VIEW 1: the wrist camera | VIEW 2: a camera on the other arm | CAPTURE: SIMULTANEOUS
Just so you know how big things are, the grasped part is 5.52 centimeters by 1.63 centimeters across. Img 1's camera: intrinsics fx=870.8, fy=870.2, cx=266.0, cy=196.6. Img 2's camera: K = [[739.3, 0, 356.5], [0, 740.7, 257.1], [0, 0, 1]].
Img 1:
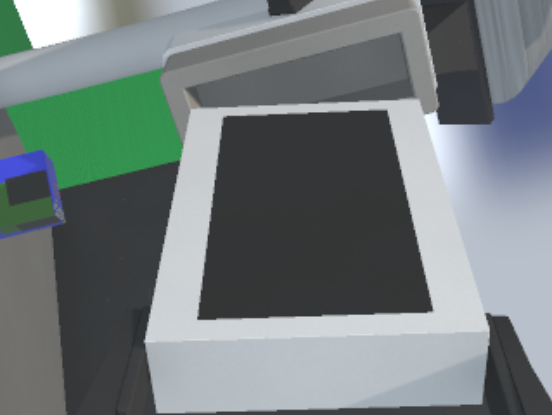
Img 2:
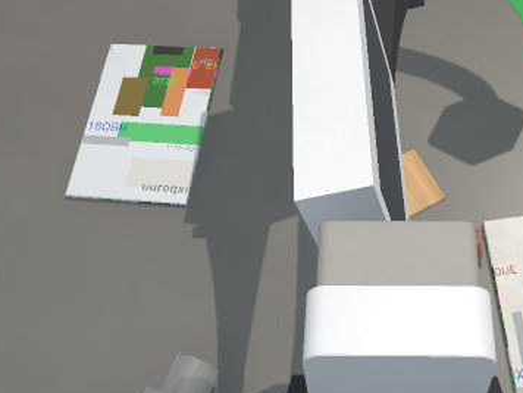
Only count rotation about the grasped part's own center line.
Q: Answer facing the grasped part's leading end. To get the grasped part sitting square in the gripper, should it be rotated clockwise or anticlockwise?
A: anticlockwise

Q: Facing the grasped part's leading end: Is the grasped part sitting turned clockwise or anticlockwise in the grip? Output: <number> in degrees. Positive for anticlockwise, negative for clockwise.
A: -3

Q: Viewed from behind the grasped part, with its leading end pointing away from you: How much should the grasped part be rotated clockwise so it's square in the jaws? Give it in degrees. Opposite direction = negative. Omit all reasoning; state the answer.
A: 3
